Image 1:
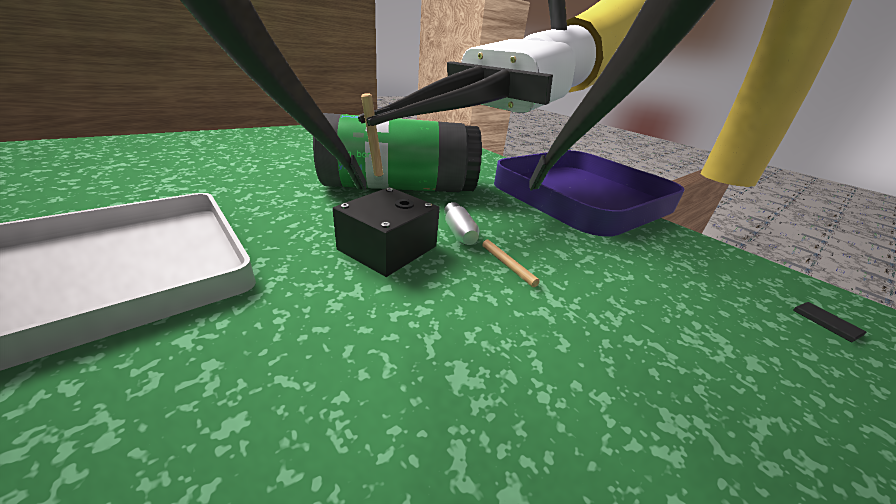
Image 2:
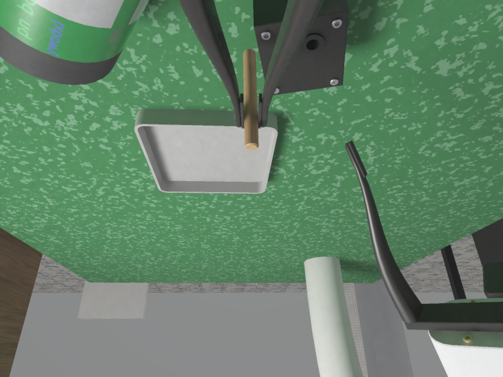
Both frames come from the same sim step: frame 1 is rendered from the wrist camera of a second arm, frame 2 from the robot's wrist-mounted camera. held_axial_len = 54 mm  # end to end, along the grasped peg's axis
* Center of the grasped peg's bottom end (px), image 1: (378, 175)
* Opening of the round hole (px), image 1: (404, 202)
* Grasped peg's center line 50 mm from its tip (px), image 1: (367, 101)
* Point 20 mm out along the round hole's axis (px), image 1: (405, 173)
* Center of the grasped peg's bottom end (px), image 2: (249, 52)
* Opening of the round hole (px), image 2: (312, 44)
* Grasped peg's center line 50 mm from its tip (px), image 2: (251, 140)
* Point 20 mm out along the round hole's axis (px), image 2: (316, 72)
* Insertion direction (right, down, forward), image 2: [-0.02, -0.89, 0.45]
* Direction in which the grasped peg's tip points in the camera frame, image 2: [-0.02, -0.95, 0.31]
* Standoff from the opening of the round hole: 8.1 mm
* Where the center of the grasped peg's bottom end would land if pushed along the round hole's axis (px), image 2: (249, 41)
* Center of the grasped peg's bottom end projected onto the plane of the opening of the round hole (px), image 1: (379, 185)

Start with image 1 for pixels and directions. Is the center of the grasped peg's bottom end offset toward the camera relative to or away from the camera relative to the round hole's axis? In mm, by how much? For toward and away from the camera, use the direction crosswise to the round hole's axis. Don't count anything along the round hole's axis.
Away, 28.9 mm

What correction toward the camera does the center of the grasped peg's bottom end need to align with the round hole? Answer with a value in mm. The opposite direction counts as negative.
28.9

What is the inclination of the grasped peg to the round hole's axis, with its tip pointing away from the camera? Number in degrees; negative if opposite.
5

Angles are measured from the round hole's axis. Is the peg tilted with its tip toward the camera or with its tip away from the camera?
It's tilted 5° with its tip away from the camera.

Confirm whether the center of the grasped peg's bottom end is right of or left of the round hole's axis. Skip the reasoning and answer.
Left

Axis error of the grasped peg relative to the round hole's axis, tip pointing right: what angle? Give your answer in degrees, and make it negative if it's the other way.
7

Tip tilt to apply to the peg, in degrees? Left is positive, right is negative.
+7°
